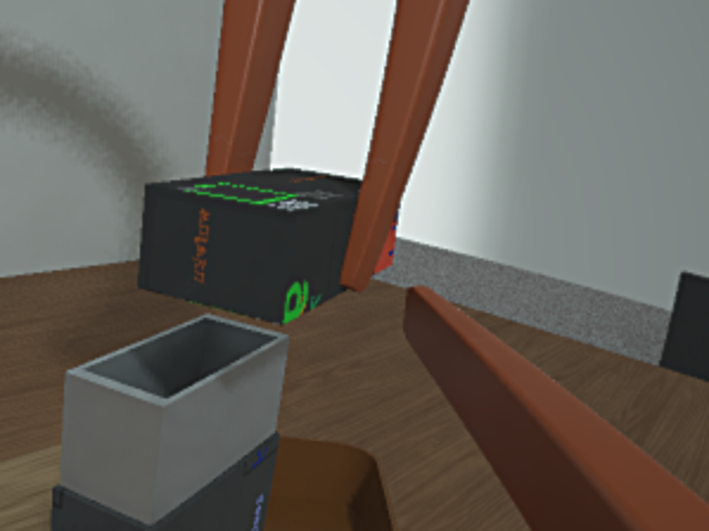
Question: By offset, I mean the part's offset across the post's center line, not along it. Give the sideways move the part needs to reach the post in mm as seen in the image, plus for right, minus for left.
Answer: -15.5 mm

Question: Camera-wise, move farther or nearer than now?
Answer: Farther

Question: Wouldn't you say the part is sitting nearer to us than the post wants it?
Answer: Yes

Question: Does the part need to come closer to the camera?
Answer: No.
